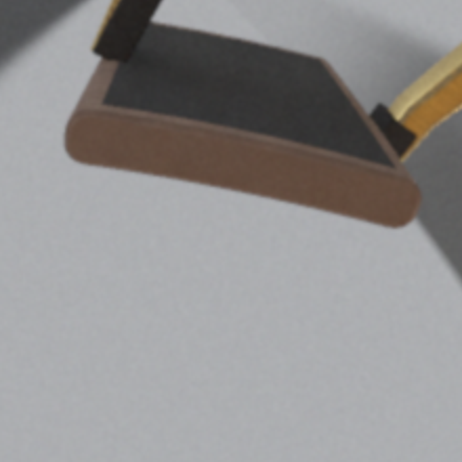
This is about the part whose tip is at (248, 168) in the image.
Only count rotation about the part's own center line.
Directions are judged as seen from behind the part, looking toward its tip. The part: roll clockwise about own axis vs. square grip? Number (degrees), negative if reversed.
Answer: +17.8
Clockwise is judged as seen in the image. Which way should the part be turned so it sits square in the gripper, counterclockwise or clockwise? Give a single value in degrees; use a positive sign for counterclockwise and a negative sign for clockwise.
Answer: -17.8
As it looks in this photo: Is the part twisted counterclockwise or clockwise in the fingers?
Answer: Counterclockwise
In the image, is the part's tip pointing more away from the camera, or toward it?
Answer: Toward
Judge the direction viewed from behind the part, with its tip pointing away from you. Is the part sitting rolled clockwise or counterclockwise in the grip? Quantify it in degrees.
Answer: 17.8° clockwise
